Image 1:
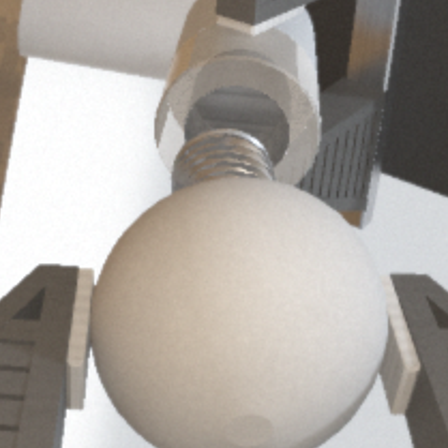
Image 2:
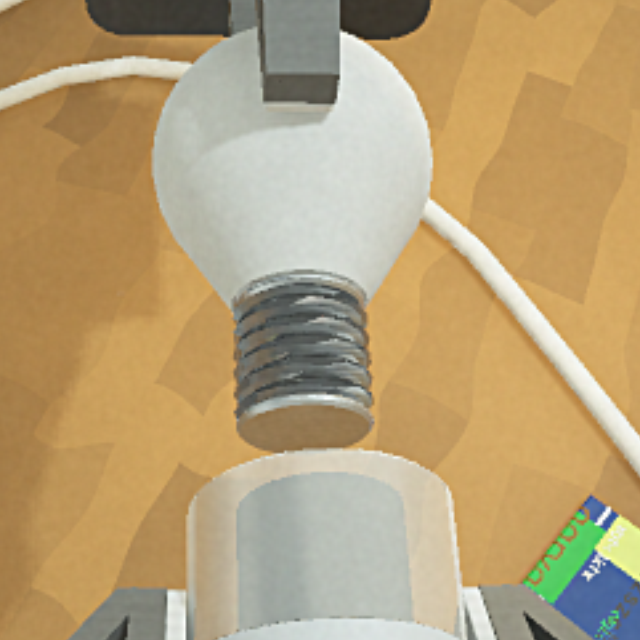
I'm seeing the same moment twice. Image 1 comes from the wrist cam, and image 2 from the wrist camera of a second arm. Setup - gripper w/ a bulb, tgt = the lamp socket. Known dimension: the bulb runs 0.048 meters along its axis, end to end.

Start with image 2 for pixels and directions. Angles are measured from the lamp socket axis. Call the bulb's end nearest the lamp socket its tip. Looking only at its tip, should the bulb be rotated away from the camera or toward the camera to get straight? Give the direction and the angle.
Toward the camera, 8°
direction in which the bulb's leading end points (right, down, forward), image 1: [0.03, -0.36, 0.93]
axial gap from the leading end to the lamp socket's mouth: 9.4 mm
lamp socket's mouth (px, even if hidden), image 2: [320, 511]
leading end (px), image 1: [221, 170]
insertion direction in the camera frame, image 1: [0.16, -0.35, 0.92]
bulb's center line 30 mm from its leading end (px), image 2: [293, 177]
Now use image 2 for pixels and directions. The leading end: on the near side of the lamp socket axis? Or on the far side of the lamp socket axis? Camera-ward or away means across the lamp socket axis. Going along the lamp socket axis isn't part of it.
far side
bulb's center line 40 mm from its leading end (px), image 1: [243, 375]
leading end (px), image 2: [305, 431]
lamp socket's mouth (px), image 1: [236, 134]
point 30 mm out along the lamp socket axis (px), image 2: [305, 256]
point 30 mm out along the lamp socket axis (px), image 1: [221, 252]
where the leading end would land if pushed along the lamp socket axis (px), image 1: [226, 138]
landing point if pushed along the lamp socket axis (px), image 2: [309, 518]
